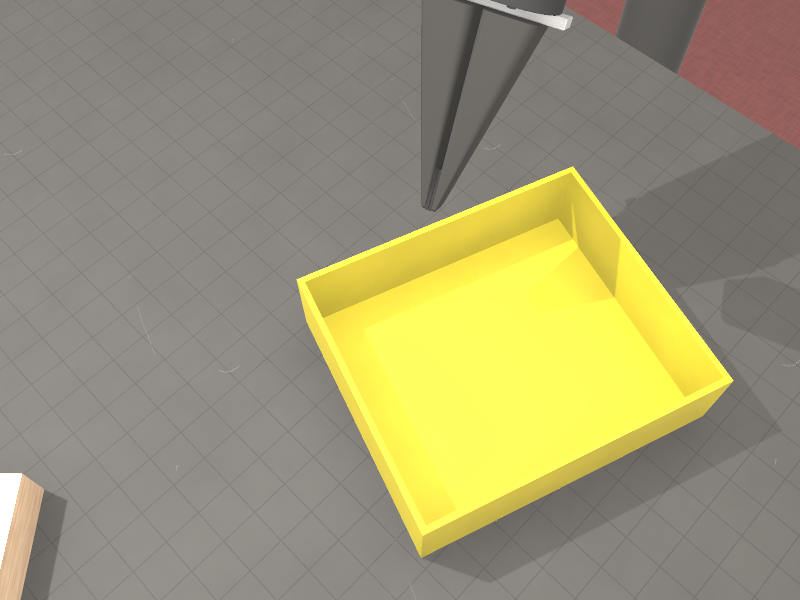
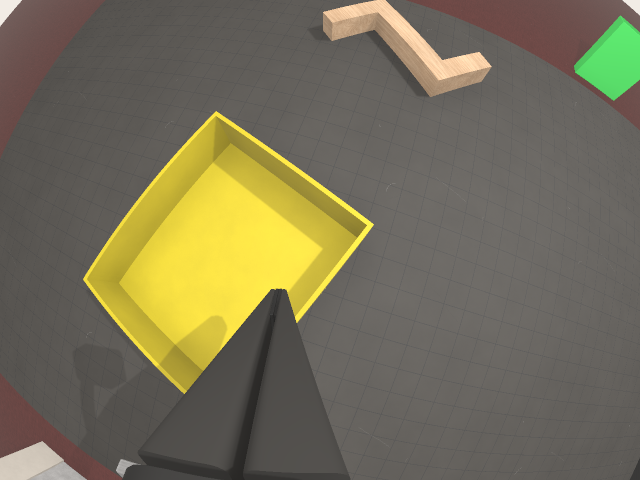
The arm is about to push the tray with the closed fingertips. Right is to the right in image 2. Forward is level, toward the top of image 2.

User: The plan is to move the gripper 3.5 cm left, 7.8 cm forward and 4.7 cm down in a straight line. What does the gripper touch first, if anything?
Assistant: Nothing
